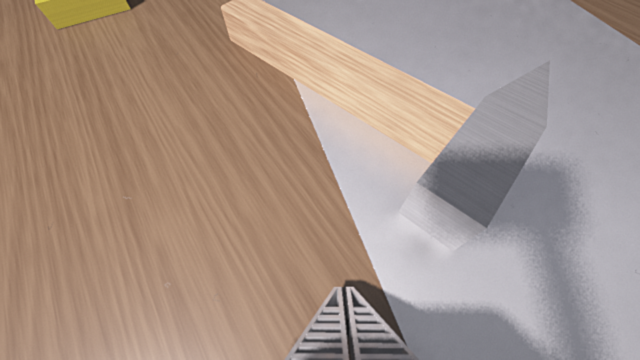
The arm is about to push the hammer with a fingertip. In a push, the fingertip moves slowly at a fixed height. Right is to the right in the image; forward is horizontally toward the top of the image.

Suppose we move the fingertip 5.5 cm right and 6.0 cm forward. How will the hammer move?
It slides along with almost no turn.
